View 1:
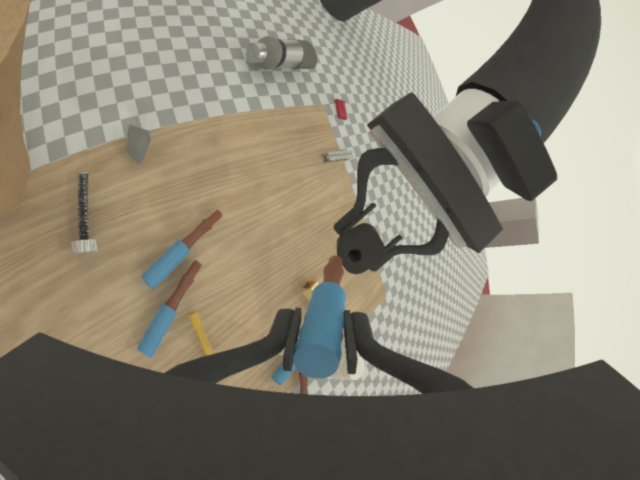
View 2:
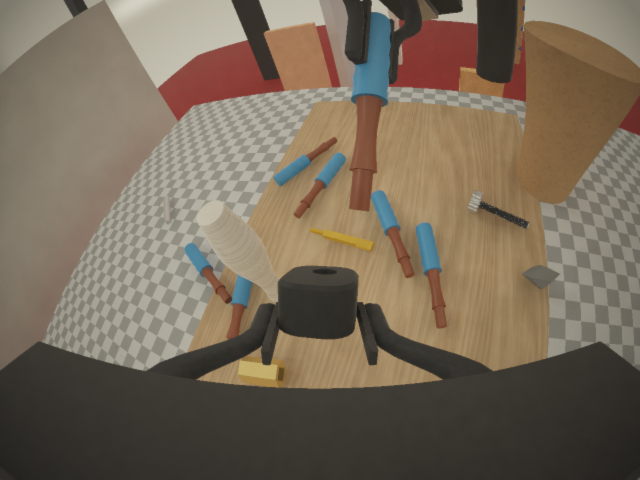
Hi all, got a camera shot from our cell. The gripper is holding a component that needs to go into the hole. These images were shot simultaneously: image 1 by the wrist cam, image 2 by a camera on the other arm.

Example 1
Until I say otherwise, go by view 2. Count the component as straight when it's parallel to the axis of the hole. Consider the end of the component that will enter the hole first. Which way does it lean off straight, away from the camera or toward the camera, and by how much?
Toward the camera, 2.1°
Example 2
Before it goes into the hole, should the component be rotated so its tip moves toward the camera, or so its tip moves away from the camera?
It should be rotated so its tip moves away from the camera.
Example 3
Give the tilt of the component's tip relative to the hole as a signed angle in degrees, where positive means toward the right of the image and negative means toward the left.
-4.9°
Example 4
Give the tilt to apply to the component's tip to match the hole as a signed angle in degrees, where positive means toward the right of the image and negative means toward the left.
+4.9°
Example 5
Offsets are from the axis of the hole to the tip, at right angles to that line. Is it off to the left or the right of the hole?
right
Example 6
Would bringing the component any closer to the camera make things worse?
No
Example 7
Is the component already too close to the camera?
No
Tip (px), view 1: (335, 261)
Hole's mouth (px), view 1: (354, 255)
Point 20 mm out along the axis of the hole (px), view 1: (357, 269)
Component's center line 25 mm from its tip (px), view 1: (331, 281)
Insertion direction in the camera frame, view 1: [0.04, -0.33, 0.94]
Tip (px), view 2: (359, 210)
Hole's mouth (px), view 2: (325, 271)
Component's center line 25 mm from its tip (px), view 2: (365, 141)
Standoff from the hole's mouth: 20.8 mm
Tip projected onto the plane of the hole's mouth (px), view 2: (357, 268)
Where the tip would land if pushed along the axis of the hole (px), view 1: (334, 248)
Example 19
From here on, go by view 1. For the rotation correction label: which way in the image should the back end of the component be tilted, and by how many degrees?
Right, 4.2°
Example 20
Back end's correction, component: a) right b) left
a
